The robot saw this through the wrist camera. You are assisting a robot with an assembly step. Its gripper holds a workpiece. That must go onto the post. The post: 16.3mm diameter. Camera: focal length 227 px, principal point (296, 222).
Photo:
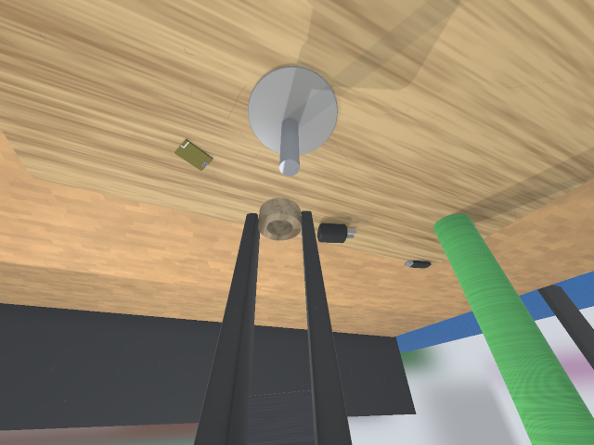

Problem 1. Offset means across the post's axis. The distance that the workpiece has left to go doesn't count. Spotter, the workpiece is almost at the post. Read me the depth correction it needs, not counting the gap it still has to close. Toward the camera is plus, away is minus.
+2.8 mm
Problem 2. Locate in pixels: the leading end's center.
(280, 212)
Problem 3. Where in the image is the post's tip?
(289, 168)
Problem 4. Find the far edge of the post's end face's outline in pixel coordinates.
(289, 176)
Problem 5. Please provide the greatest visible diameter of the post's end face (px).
20 px
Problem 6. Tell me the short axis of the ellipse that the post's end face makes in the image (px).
16 px
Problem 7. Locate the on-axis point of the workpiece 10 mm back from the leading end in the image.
(280, 223)
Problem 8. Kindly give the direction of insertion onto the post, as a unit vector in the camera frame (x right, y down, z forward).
[-0.02, -0.78, 0.63]
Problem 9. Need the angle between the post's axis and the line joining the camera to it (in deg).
38 degrees
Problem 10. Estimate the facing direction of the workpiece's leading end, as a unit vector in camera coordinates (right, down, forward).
[-0.04, -0.77, 0.64]
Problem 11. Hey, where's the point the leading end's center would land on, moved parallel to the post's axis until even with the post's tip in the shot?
(281, 170)
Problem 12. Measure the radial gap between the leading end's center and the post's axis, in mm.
6.7 mm
